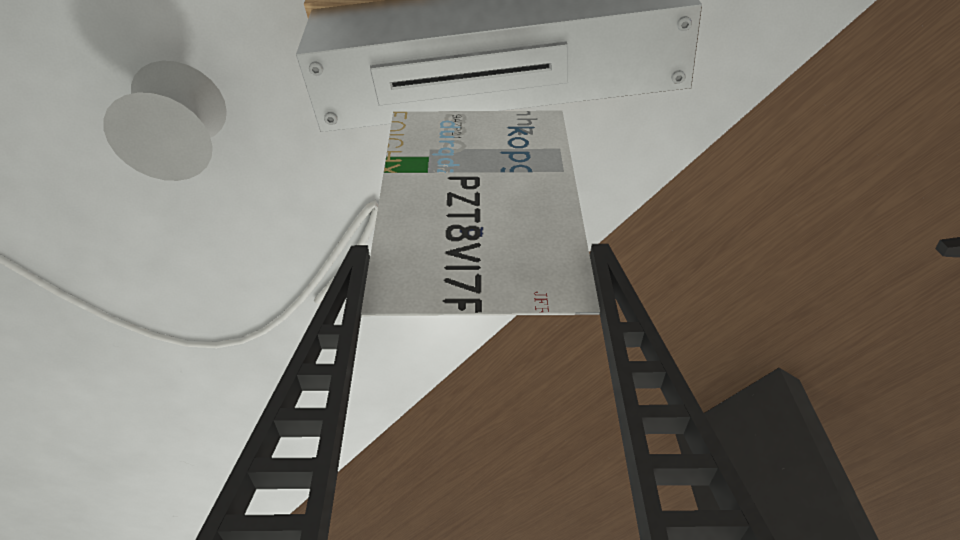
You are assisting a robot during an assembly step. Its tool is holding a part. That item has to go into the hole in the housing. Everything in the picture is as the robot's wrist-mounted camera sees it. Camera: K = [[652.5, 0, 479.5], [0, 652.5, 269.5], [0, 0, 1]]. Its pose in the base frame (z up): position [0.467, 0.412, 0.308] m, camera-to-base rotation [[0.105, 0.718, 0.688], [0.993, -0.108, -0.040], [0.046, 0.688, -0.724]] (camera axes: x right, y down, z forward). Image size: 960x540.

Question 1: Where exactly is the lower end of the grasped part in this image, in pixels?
[477, 111]
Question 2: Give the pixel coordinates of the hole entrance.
[470, 76]
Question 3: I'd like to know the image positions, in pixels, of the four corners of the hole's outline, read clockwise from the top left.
[393, 83], [547, 64], [547, 69], [394, 87]
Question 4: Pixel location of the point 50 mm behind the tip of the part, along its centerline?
[479, 212]
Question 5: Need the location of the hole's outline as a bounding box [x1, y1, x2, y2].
[393, 64, 547, 87]
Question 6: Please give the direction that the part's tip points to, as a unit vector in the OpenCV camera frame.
[-0.01, -0.70, 0.71]
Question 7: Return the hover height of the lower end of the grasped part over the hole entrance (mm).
23 mm
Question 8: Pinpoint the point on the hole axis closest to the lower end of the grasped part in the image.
[473, 110]
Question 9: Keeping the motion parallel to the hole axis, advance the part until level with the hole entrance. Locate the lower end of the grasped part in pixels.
[474, 77]
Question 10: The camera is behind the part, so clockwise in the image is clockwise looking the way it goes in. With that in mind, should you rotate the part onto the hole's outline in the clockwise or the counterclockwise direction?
Rotate it in the counterclockwise direction.
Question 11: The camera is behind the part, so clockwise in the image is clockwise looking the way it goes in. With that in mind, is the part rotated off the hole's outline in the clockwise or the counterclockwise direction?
It's rotated off in the clockwise direction.
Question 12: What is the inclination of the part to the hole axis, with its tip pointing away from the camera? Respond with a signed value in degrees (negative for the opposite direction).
-1
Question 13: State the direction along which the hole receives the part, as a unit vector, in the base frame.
[0.00, 0.00, -1.00]
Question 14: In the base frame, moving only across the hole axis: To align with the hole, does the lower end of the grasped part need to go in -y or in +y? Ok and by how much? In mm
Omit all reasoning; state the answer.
-y, 1 mm
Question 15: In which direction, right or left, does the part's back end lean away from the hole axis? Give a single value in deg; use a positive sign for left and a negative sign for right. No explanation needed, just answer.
2
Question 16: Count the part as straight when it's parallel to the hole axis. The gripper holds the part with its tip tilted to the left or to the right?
The tip is tilted to the right.
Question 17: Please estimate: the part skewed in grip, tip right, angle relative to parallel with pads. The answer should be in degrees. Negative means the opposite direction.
0
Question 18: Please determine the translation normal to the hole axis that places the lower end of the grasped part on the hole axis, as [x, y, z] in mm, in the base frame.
[-0.6, -1.4, 0.0]
